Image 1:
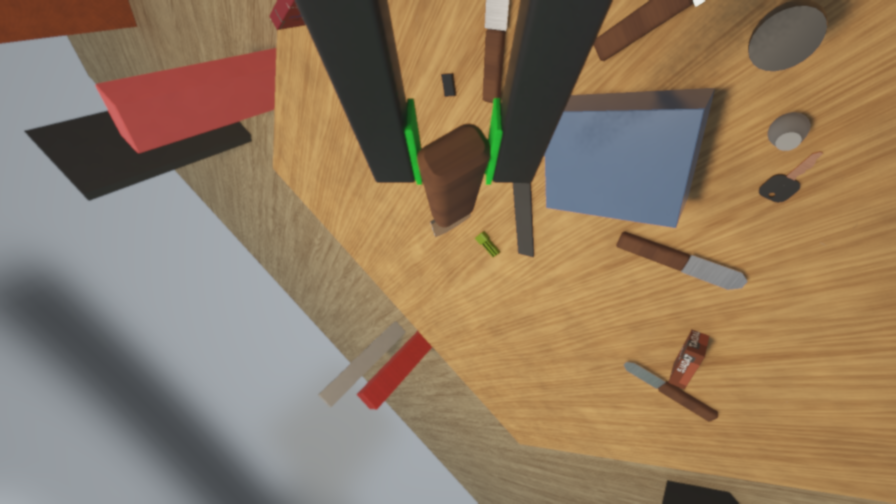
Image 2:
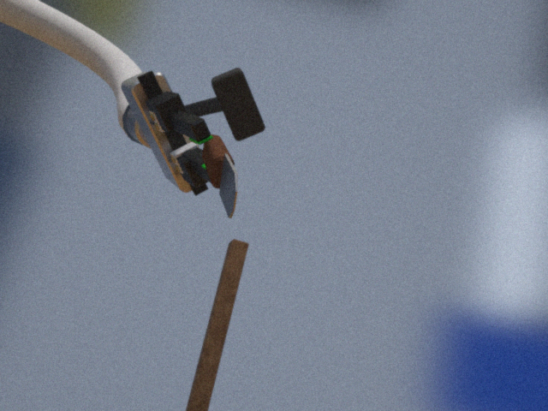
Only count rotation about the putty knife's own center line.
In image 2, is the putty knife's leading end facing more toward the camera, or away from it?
toward
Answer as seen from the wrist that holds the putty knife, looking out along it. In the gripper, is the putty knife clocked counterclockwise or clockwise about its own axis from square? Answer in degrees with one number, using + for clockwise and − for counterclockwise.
-31
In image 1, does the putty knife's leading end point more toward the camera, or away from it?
away
